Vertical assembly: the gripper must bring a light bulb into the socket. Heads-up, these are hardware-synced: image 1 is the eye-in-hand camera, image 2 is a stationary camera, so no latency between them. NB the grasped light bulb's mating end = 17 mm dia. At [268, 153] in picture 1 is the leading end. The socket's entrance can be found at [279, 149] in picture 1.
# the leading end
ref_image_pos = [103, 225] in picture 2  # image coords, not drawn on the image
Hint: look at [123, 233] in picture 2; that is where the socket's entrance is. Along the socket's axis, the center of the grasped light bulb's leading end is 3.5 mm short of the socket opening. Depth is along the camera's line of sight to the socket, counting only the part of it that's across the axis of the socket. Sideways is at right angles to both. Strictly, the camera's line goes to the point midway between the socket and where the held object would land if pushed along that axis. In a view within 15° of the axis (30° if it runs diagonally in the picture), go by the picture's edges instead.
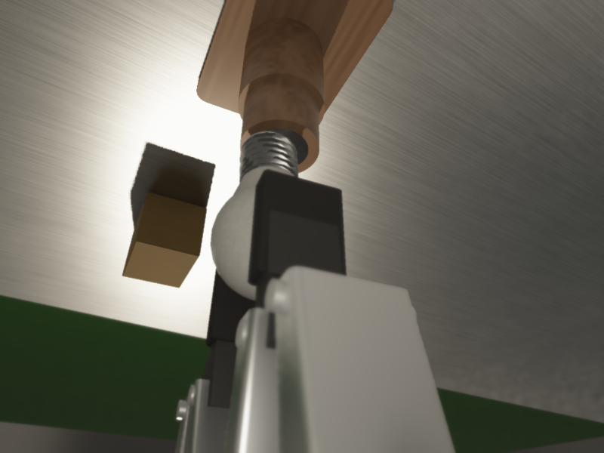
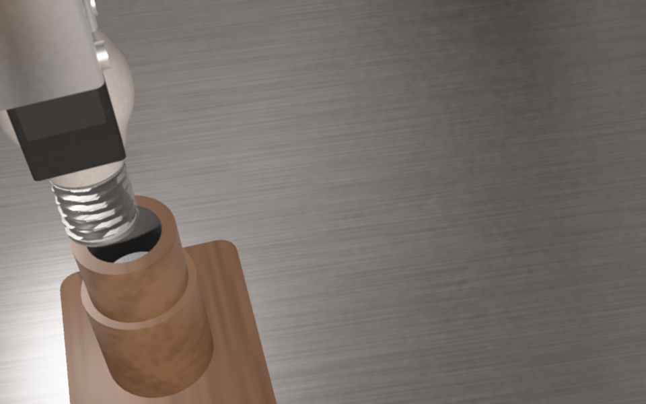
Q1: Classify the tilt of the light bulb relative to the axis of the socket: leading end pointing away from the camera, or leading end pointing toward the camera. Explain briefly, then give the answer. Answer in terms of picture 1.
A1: If it were straight, the light bulb would be seen about 46° from end-on
It's seen about 37° from end-on
Its rear end leans 46 - 37 = 9° toward the camera, so its leading end points away from the camera
Final answer: Away
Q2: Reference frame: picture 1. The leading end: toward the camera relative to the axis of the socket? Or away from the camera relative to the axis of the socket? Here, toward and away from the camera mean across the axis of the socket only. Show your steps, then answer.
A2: Picture 1: leading end at [268, 153], socket at [279, 149]
Picture 2: leading end at [103, 225], socket at [123, 233]
Let g be the gap along the axis, d the offset away from picture 1's camera, and s the offset to the right in picture 1
s ≈ -3.3 mm
In picture 1 it looks 1.1 mm out along the axis: 0.72 g + 0.7 d + 0.01 s = 1.1
In picture 2 it looks 3.1 mm out along the axis: 0.69 g - 0.7 d + 0.17 s = 3.1
Solving: g = 3.4 mm, d = -1.9 mm
Final answer: Toward
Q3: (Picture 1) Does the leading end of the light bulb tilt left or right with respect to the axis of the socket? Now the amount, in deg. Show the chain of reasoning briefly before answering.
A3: Leading end at [268, 153]
10 mm back along its center line: [269, 174]
If it were straight, that would be at [266, 178]
The difference has a component of 2.0 px right
At about 3.55 px/mm, that's 2.0 / 3.55 = 0.6 mm
Its rear end leans asin(0.6 / 10) = 3° that way, so its leading end points left
Final answer: Left, 3°
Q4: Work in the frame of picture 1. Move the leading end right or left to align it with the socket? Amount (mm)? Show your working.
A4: Leading end at [268, 153], socket at [279, 149]
Gap along the axis ≈ 3.5 mm
Pushed straight in, it lands at [268, 144]
Its miss has a component of 10.9 px left
Scale that way ≈ 3.31 px/mm
Offset = 10.9 / 3.31 = 3.3 mm
Final answer: Right, 3.3 mm
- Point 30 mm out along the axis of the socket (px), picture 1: [275, 231]
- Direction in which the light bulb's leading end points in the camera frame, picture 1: [-0.07, -0.72, 0.69]
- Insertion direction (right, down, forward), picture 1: [0.01, -0.82, 0.57]
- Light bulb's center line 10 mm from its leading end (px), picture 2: [93, 189]
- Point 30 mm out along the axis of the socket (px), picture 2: [93, 138]
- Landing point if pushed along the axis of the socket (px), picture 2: [107, 235]
